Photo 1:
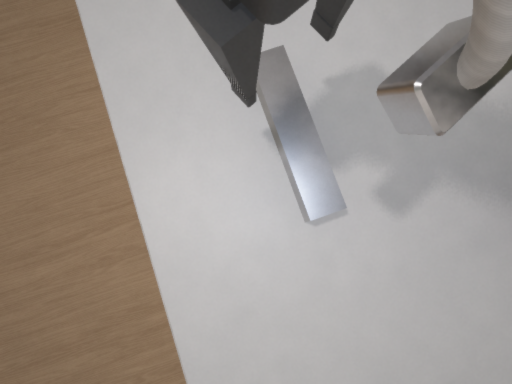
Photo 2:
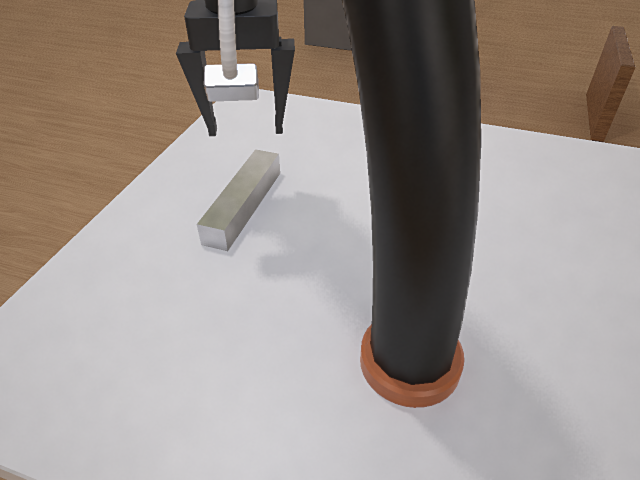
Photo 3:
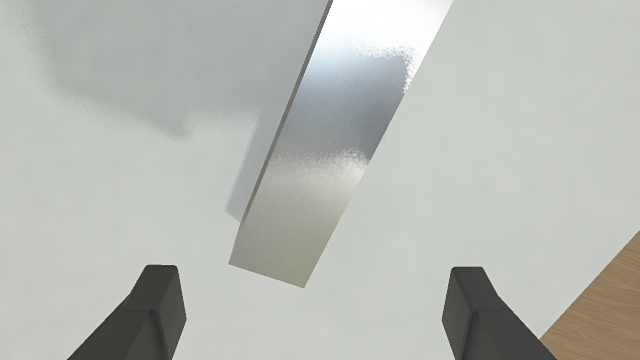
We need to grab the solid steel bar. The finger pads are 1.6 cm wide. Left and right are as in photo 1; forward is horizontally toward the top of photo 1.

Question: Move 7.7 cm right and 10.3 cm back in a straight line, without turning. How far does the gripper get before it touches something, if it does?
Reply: All the way
